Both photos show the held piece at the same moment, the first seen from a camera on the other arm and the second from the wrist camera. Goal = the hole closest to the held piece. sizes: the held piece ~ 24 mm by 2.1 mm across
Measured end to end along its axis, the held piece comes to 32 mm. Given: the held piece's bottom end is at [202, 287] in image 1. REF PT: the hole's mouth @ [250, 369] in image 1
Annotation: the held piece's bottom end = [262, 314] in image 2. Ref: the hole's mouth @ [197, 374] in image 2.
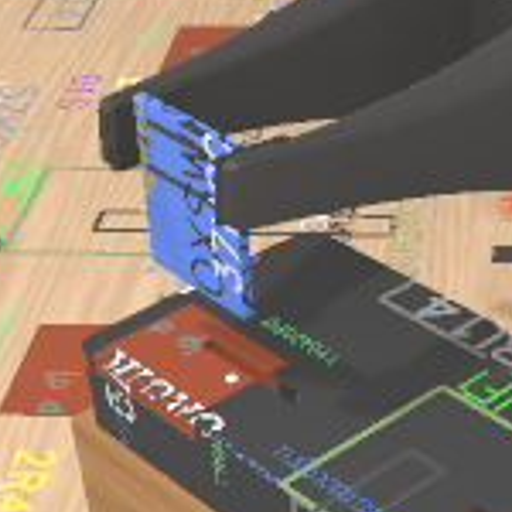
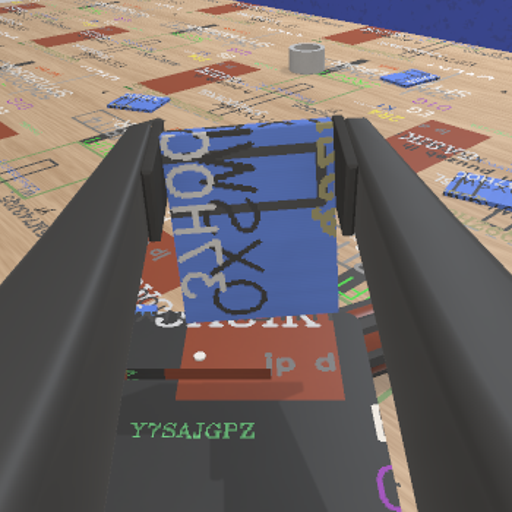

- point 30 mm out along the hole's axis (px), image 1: [233, 215]
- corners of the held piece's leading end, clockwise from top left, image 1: [152, 262], [162, 257], [253, 314], [244, 320]
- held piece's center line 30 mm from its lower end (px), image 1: [187, 130]
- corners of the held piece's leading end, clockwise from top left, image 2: [187, 315], [337, 305], [339, 313], [186, 324]
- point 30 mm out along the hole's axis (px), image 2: [186, 215]
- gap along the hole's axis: 12 mm
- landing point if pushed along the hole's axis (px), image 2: [263, 372]
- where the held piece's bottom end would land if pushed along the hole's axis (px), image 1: [209, 345]
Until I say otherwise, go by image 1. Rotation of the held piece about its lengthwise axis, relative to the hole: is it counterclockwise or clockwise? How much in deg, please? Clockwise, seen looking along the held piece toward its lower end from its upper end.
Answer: counterclockwise, 2°
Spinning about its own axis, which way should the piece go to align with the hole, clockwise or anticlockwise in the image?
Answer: It should go clockwise.
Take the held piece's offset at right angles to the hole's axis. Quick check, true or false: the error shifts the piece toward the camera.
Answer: False
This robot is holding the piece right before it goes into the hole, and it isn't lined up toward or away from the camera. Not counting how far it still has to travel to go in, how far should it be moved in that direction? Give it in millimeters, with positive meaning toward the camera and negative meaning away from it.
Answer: +9 mm
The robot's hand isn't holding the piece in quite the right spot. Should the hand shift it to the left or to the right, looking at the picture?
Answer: It should shift it to the right.
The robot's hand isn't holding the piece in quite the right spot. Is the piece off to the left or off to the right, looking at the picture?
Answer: It's off to the left.
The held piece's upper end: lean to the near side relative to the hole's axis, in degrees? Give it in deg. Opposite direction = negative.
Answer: 3
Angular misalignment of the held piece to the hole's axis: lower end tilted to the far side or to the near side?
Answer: far side
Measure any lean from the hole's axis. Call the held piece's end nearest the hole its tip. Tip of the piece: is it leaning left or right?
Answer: Left.
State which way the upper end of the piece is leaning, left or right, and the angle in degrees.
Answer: Right, 2 degrees
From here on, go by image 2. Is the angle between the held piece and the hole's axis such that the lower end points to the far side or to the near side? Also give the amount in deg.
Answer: 0°
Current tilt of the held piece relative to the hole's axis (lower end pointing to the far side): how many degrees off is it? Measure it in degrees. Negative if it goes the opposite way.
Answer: 0
